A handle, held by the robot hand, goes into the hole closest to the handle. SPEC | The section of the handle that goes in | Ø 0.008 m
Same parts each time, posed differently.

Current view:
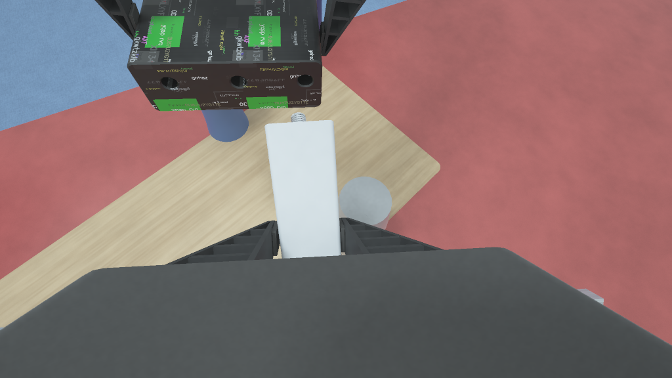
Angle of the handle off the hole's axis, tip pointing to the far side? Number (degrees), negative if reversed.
2
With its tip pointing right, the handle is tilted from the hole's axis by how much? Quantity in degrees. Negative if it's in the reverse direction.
-2
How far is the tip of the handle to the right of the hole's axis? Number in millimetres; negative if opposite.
-4.9
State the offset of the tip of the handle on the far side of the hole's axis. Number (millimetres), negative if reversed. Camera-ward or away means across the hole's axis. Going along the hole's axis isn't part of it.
-1.6
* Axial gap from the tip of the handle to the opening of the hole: 26.5 mm

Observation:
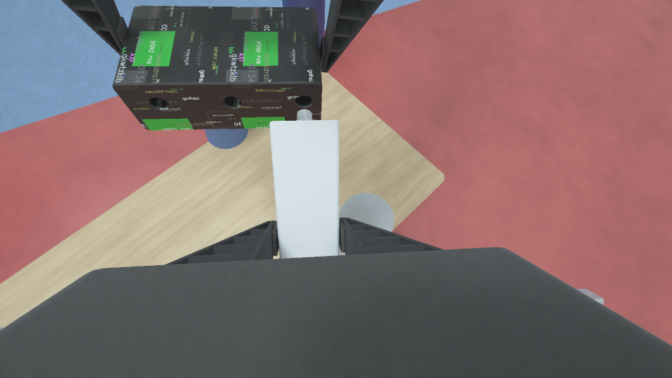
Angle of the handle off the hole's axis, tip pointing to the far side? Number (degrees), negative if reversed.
0
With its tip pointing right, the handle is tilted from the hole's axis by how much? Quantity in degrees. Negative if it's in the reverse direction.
0
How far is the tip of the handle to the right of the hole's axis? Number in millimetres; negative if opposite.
0.0
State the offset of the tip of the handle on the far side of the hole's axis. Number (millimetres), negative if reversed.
0.0
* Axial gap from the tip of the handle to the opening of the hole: 7.8 mm
